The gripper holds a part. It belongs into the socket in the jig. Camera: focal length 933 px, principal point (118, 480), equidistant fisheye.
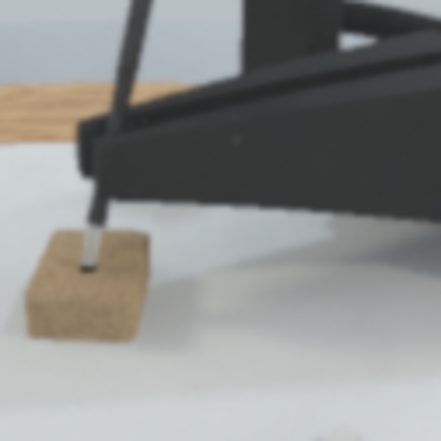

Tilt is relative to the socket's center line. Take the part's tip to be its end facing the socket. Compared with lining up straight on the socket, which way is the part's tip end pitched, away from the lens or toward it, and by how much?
Toward the lens, 16°
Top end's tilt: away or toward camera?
away
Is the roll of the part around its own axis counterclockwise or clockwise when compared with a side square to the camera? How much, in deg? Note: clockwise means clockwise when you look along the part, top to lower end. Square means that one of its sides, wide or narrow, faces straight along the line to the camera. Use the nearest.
Unclear from this view: somewhere between 24 degrees clockwise and 51 degrees counterclockwise. I'd look again from closer, or from another side.
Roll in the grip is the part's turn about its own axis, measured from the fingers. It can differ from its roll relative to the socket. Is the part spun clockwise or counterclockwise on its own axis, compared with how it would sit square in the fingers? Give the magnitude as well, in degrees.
Hard to tell from this view: probably between 48 degrees clockwise and 27 degrees counterclockwise. I'd look again from closer, or from another side.
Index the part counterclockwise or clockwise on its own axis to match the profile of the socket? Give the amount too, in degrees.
Unclear from this view: probably between 54 degrees clockwise and 20 degrees counterclockwise. I'd look again from closer, or from another side.
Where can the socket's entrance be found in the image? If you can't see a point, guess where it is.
(88, 267)
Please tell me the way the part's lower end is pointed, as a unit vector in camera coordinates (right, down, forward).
[-0.20, 0.91, 0.37]
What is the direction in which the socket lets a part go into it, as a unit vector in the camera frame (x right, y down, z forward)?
[0.02, 0.78, 0.63]
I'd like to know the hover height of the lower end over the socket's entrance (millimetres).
1 mm
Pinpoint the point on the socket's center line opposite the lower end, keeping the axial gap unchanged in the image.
(88, 264)
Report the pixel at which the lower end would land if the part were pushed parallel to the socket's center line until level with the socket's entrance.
(88, 267)
